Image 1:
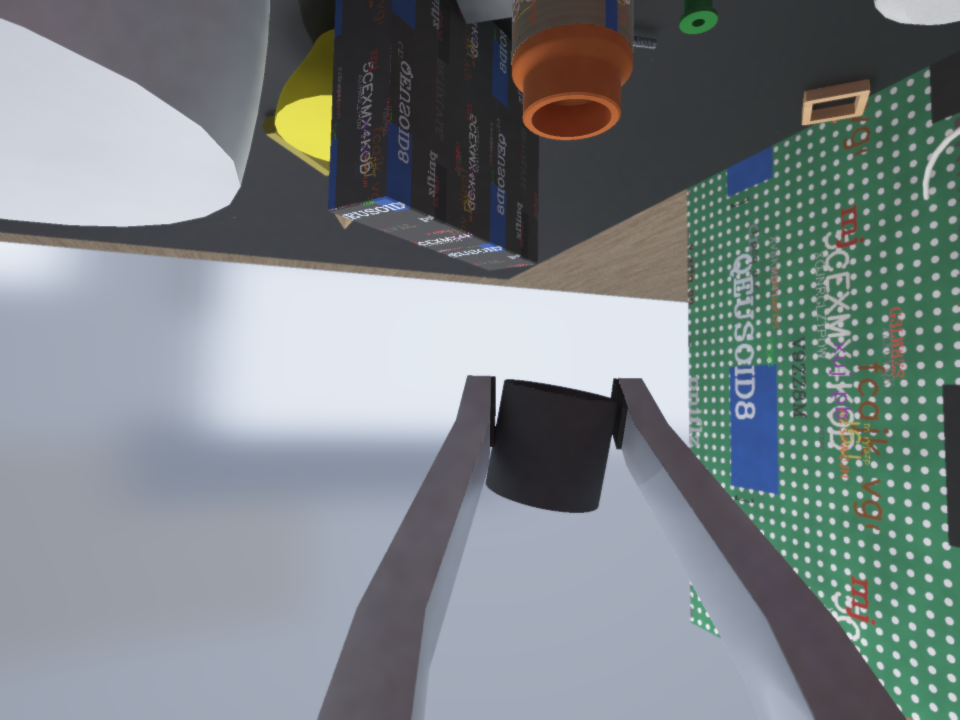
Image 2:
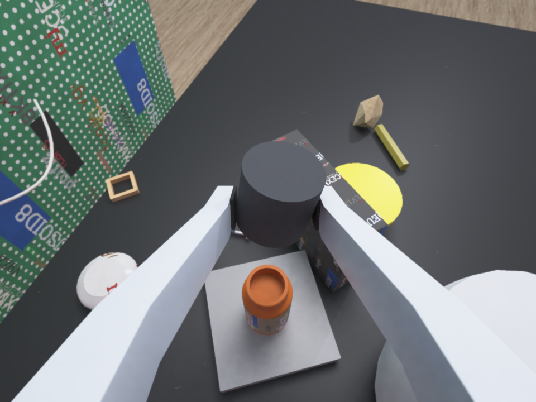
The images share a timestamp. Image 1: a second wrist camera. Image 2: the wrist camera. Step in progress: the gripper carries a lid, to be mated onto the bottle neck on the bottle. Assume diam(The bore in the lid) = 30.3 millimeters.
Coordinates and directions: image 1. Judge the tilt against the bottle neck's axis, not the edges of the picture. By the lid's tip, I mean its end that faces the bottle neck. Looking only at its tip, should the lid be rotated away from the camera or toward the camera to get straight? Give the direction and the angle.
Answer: Away from the camera, 5.6°
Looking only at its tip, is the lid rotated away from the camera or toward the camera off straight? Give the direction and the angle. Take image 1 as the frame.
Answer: Toward the camera, 5.6°
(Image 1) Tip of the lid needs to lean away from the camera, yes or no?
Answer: Yes
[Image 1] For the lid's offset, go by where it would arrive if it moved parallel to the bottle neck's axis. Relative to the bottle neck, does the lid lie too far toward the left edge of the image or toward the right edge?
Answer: It lies too far toward the left edge.
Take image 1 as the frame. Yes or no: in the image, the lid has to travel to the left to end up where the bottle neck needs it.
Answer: No
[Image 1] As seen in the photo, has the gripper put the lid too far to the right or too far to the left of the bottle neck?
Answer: It has put it too far to the left.
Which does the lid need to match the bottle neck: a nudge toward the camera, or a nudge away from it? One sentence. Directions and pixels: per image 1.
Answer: It needs a nudge toward the camera.
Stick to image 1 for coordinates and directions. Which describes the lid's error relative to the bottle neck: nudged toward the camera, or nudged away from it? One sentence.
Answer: It's nudged away from the camera.
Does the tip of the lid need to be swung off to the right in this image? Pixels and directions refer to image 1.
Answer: No.
